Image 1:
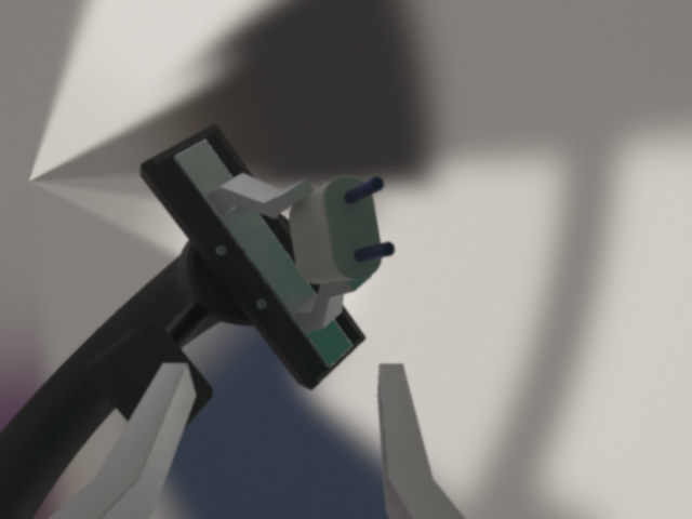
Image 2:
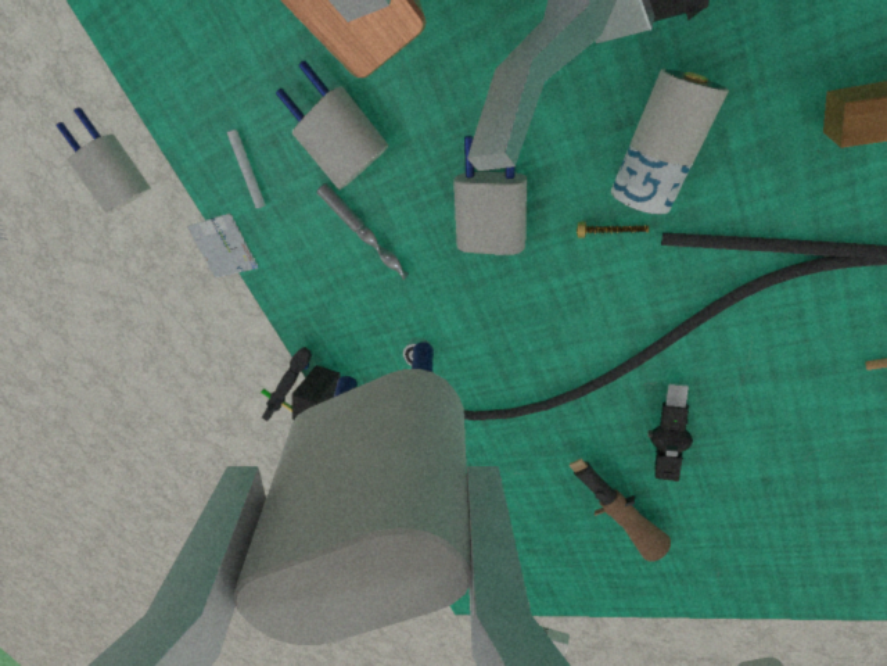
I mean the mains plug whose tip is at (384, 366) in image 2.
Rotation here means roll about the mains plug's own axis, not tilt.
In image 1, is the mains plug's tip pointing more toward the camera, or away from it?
toward
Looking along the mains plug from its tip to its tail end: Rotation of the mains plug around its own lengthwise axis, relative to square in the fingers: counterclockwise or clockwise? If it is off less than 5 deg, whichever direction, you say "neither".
clockwise
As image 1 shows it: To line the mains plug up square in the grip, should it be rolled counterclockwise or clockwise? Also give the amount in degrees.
counterclockwise, 28 deg
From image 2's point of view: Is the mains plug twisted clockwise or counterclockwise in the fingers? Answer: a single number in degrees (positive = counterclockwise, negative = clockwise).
28
